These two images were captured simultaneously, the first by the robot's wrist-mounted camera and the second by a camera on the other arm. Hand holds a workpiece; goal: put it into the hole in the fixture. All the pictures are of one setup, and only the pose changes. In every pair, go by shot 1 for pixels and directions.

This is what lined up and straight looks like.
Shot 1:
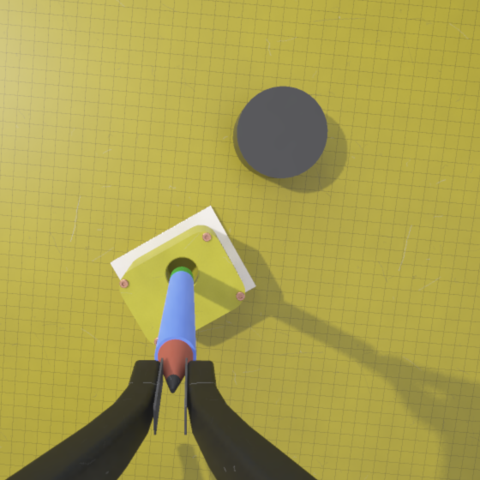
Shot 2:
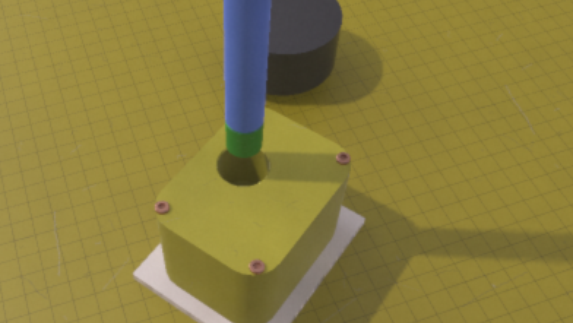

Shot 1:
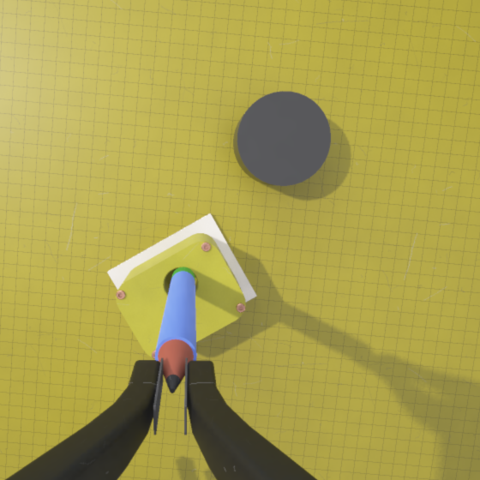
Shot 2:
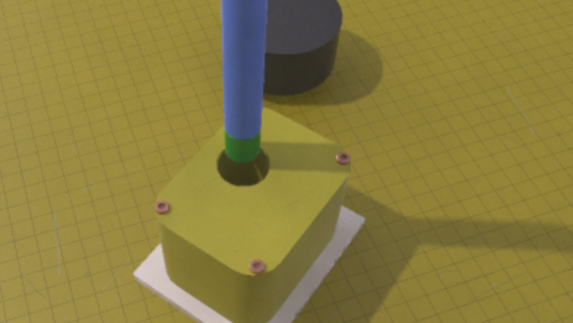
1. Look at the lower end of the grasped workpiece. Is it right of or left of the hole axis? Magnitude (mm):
2 mm right

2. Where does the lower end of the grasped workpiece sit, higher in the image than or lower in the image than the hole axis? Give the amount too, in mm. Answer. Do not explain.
5 mm higher

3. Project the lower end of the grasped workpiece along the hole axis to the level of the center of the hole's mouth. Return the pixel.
(183, 276)
